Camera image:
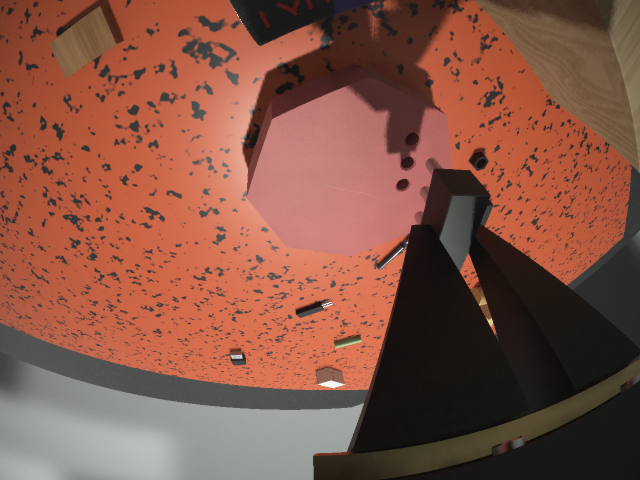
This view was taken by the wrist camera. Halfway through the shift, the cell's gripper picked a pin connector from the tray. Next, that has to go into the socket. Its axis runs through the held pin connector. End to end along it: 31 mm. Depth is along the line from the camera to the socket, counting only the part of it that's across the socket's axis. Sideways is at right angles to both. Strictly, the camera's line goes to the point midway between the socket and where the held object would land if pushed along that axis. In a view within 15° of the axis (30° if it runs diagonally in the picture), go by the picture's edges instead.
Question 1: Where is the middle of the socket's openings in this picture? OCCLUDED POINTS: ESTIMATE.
(408,163)

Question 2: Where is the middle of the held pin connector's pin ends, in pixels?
(425,191)

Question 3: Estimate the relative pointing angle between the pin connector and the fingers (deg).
0°

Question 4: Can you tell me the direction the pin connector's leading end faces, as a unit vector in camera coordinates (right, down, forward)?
[-0.03, -0.66, 0.75]

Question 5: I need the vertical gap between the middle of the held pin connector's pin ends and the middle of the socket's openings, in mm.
20 mm

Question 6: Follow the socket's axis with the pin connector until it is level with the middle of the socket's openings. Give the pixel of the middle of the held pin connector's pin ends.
(406,162)

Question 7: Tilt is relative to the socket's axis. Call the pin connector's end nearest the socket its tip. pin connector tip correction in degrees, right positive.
-2

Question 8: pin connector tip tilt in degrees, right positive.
2

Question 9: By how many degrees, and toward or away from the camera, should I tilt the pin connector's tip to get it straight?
10 degrees, toward the camera.

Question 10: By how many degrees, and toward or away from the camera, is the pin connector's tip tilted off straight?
10 degrees, away from the camera.

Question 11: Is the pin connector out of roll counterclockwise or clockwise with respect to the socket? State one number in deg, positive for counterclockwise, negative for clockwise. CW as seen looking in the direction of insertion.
0

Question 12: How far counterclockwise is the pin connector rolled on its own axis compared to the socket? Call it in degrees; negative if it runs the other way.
0
